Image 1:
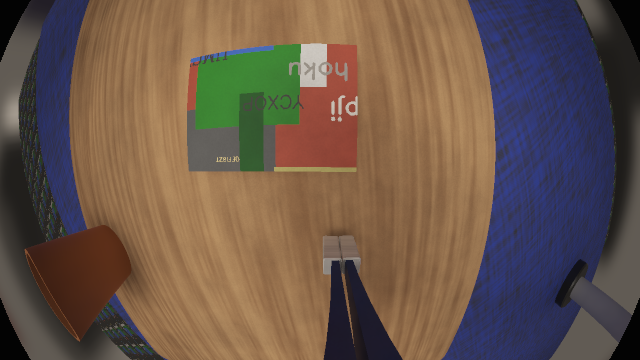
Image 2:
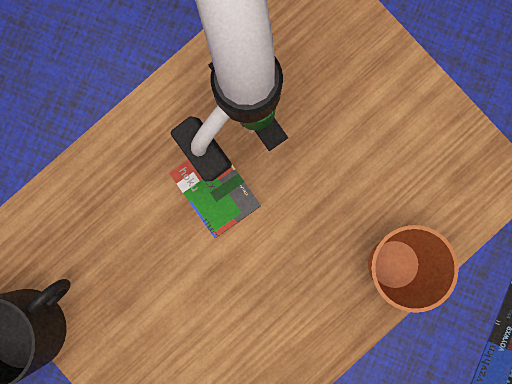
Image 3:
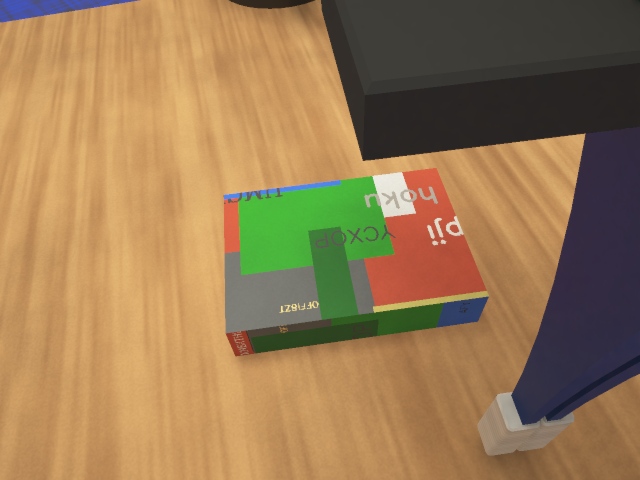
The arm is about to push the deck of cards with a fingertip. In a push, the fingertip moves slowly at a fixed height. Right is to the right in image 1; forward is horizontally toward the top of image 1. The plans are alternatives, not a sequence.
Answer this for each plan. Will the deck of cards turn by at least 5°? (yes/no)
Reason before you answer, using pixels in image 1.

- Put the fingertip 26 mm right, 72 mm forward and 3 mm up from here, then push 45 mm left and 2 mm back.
Center of mass: [268, 108]
Path: [393, 104] to [298, 106]
Looking along the push, its line passes 1 mm left of the center of mass.
That leaves almost no lever to turn it.
Answer: no

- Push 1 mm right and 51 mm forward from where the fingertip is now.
Center of mass: [268, 108]
Path: [337, 242] to [341, 146]
Looking along the push, its line passes 35 mm right of the center of mass.
Pushing on the right turns it counterclockwise.
Answer: yes

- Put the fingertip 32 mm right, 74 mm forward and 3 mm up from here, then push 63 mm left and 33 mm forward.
Center of mass: [268, 108]
Path: [405, 99] to [274, 34]
Looking along the push, its line passes 35 mm right of the center of mass.
Pushing on the right turns it counterclockwise.
Answer: yes

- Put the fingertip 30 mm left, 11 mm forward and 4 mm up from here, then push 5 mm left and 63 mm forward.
Center of mass: [268, 108]
Path: [278, 225] to [265, 95]
The line of the push goes through the center of mass.
That leaves almost no lever to turn it.
Answer: no

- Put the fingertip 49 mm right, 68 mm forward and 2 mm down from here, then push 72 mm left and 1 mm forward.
Center of mass: [268, 108]
Path: [430, 115] to [292, 108]
The line of the push goes through the center of mass.
That leaves almost no lever to turn it.
Answer: no

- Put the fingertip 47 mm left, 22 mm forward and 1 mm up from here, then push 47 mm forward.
Center of mass: [268, 108]
Path: [246, 204] to [243, 110]
Looking along the push, its line passes 12 mm left of the center of mass.
Pushing on the left turns it clockwise.
Answer: yes
